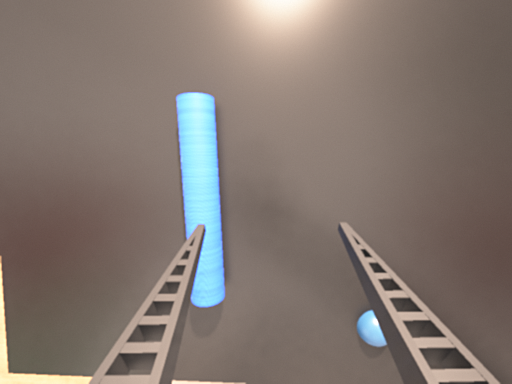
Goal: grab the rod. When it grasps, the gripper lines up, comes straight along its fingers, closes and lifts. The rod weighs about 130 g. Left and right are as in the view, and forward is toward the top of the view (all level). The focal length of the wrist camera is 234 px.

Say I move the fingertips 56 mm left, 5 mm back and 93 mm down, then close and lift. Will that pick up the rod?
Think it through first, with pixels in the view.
Open fingertips: [163, 205] and [239, 205]
Their height above the table: 20 mm
Way in: clear.
The fingers overlap it by 14 mm from their tips.
Width at the pads: 30 mm
Once gripped, the pads press on it about 15° from head-on.
Weight: about 130 g
Center of mass: [202, 202]
The pads can hold that.
Answer: Yes

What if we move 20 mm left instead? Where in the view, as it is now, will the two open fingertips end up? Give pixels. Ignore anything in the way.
[166, 227] and [300, 226]

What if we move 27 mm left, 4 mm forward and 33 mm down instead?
[173, 208] and [278, 207]
